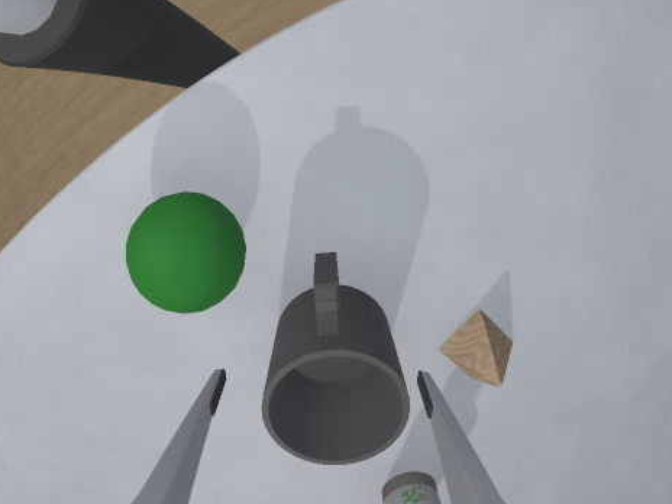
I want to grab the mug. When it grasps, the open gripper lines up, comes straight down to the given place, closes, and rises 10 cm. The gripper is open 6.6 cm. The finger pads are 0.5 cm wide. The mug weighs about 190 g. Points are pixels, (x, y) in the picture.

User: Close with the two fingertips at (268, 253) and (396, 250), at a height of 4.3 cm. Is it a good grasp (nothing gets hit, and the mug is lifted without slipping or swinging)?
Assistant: No
